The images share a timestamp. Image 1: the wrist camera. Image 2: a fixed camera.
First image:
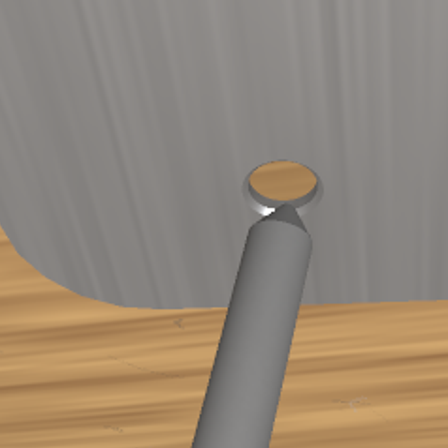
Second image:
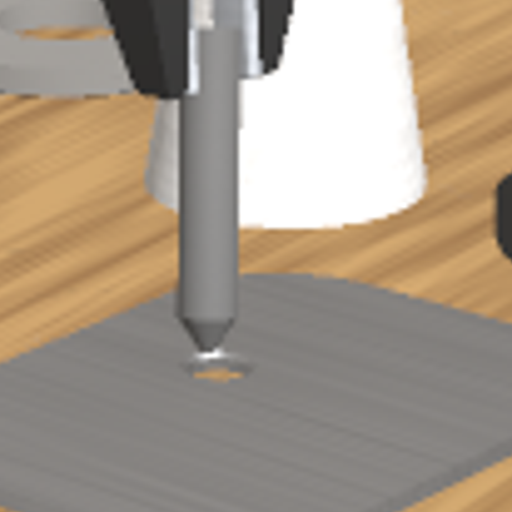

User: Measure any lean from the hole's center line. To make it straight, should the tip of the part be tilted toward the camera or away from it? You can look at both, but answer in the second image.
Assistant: The tip should be tilted 15° away from the camera.
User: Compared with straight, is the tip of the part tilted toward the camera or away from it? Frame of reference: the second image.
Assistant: The tip is tilted 15° toward the camera.
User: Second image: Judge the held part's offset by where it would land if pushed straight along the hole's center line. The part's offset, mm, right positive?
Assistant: -1.2 mm
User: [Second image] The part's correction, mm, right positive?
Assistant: 1.2 mm
